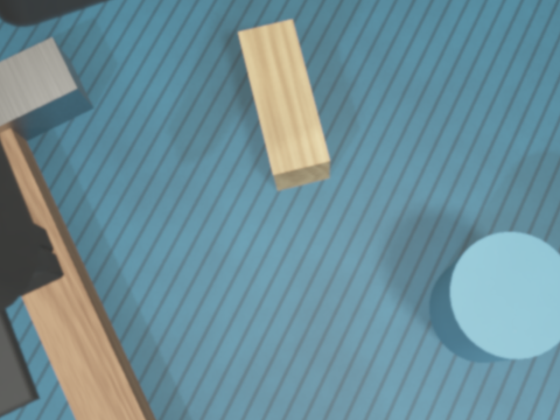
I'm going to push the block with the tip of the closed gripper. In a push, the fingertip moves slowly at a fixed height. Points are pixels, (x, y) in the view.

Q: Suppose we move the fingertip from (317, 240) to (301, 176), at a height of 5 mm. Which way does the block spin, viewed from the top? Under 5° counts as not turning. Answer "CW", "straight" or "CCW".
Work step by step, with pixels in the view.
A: In the view, it goes mostly up.
The center of mass is at (284, 106). Projected to the push's height, it's at (286, 114).
The push's line passes through the center of mass.
Pushing up, through the center of mass, slides it with almost no turn.
Answer: straight
